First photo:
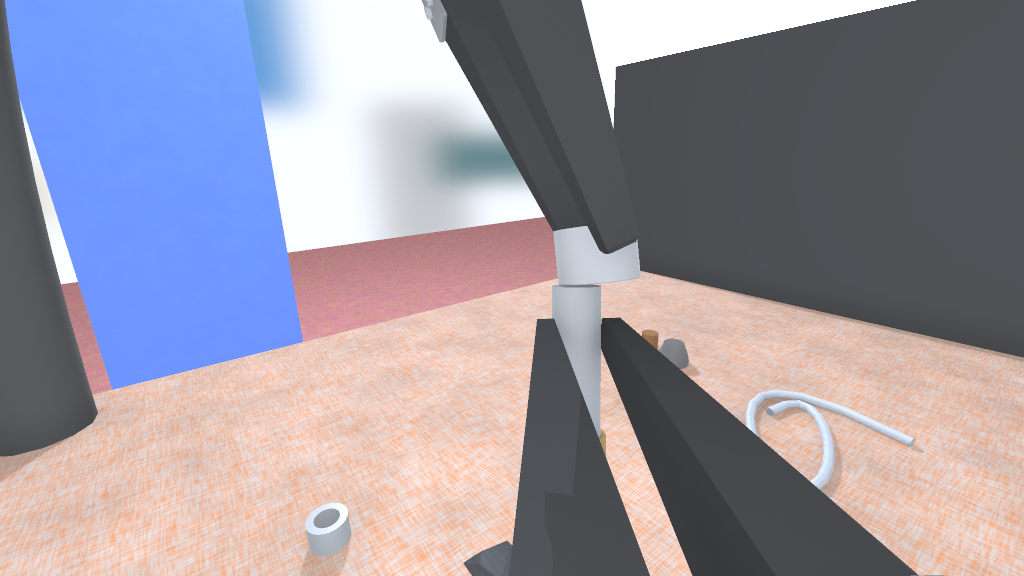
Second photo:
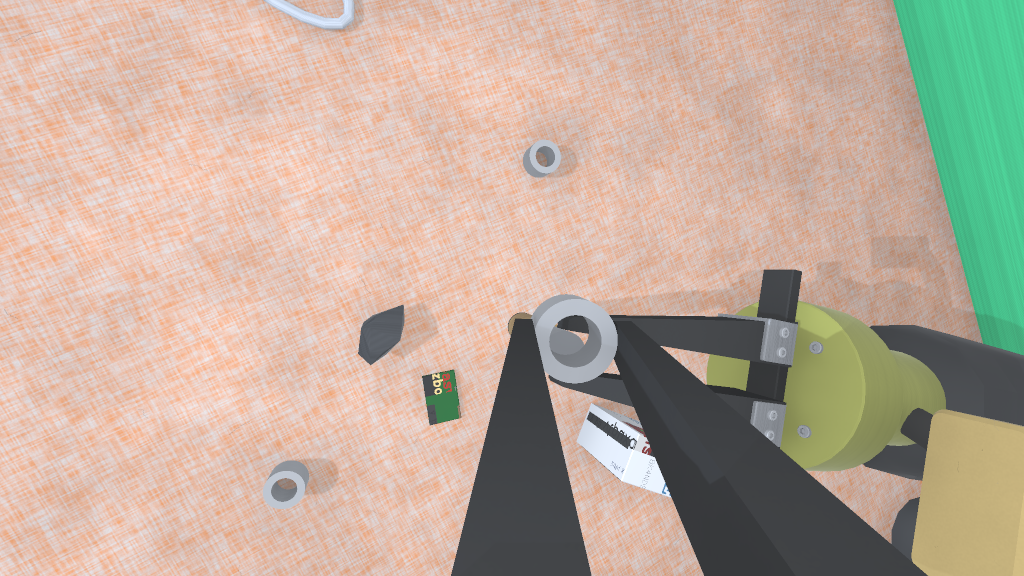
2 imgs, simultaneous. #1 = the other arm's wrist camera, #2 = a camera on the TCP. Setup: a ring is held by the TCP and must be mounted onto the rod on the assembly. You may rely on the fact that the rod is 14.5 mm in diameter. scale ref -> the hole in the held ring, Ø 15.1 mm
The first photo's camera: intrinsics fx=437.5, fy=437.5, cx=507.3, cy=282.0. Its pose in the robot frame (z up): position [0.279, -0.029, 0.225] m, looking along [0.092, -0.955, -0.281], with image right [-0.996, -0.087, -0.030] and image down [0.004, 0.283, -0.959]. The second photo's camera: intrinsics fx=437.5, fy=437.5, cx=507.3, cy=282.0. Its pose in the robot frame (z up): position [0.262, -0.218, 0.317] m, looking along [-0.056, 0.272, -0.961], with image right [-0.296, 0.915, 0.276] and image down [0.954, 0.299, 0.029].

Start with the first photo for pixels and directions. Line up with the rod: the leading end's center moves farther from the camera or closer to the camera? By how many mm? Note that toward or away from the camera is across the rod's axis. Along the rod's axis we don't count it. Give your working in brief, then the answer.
The first photo: leading end at (598, 280), rod at (576, 285)
The second photo: leading end at (565, 331), rod at (564, 353)
Let g be the gap along the axis, d the offset away from the first photo's camera, and s the offset to the right in the first photo
s ≈ 6.7 mm
In the first photo it looks 1.6 mm out along the axis: 1.0 g + 0.07 d = 1.6
In the second photo it looks -3.2 mm out along the axis: 0.23 g - 0.96 d - 0.17 s = -3.2
Solving: g = 1.4 mm, d = 2.5 mm
=> closer, 2.5 mm
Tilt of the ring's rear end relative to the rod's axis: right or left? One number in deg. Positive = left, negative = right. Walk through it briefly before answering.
Leading end at (598, 280)
10 mm back along its center line: (595, 247)
If it were straight, that would be at (599, 247)
The difference has a component of 3.3 px left
At about 3.39 px/mm, that's 3.3 / 3.39 = 1.0 mm
Its rear end leans asin(1.0 / 10) = 6° that way, so its leading end points right
=> +6
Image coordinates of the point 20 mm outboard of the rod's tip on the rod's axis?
(576, 218)
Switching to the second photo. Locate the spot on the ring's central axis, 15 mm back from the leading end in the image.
(574, 340)
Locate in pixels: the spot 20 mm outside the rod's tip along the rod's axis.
(578, 362)
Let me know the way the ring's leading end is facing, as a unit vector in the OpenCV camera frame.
[-0.04, -0.06, 1.00]
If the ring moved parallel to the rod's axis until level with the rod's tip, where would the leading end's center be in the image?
(564, 331)
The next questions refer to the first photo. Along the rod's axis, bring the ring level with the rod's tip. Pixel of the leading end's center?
(598, 285)
